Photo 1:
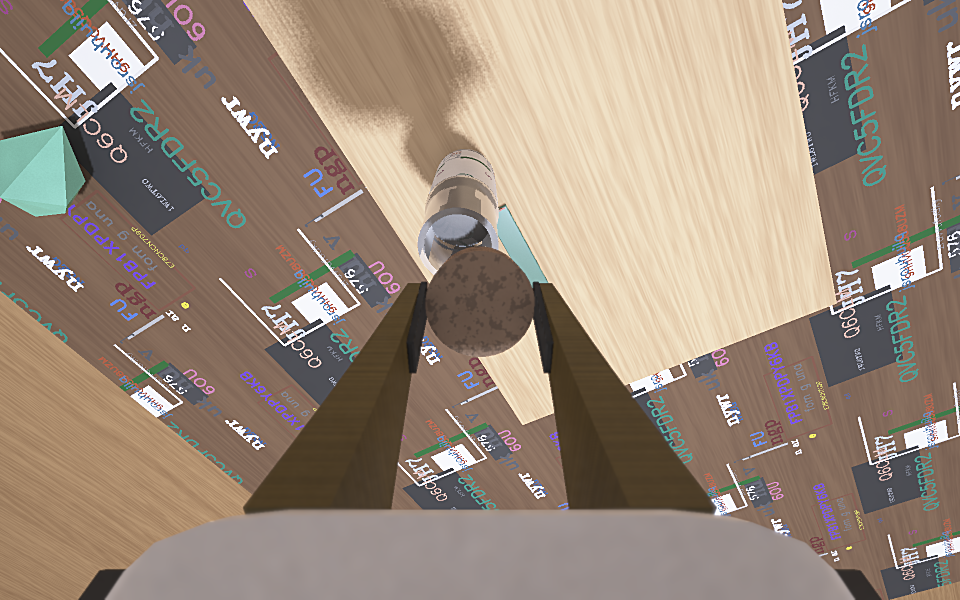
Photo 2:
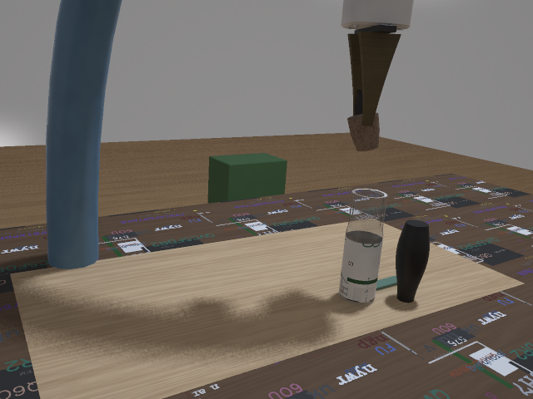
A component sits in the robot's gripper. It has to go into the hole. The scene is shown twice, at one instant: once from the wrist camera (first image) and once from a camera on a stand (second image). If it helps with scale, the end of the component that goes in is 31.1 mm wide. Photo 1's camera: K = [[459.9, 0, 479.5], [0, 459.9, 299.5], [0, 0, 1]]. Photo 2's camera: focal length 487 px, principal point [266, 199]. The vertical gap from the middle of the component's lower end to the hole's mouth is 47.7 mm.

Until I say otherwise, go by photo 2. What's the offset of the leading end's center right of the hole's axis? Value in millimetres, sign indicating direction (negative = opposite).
-8
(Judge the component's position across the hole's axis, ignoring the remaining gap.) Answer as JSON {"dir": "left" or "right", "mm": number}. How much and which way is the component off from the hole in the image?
{"dir": "left", "mm": 8}
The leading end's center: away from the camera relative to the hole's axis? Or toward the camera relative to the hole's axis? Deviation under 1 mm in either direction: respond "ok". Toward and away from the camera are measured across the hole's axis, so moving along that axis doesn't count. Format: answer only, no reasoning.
away
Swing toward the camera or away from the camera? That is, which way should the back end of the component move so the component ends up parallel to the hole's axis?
away
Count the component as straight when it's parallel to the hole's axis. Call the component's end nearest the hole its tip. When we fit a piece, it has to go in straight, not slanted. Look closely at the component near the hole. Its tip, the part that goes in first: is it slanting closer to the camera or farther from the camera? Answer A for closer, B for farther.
B
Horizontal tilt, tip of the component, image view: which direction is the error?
Right
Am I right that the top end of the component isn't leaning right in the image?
Yes
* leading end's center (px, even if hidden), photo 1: [479, 281]
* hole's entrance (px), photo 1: [458, 246]
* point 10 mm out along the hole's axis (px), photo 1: [457, 255]
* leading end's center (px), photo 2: [367, 148]
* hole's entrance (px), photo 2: [369, 193]
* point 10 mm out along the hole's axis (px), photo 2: [370, 184]
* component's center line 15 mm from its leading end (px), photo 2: [365, 134]
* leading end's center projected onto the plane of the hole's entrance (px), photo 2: [362, 190]
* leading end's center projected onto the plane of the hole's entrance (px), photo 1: [479, 235]
